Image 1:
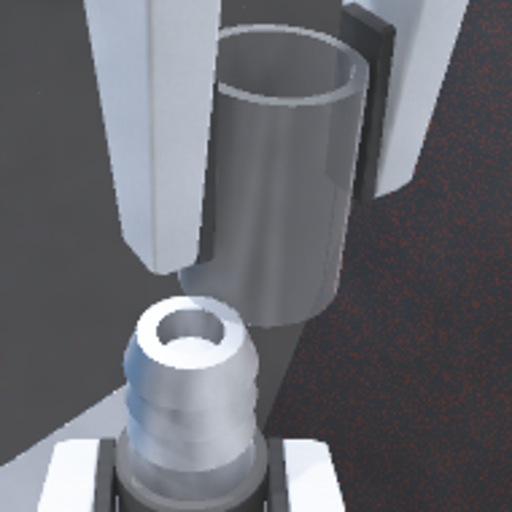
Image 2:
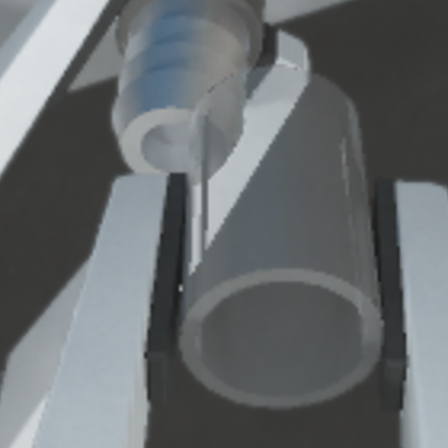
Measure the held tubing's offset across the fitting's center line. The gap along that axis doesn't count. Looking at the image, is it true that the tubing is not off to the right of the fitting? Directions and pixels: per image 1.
No

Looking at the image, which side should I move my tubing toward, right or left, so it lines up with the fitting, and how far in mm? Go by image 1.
Left, 8.3 mm

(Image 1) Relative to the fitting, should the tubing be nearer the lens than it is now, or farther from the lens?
Nearer

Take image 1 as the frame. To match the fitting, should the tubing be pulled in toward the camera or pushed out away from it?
Pulled in

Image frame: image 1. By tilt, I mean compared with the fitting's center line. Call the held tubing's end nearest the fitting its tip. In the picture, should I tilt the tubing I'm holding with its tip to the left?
No

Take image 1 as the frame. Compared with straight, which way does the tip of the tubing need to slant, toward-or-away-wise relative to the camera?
Away from the camera

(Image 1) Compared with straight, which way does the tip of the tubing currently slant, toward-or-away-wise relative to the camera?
Toward the camera
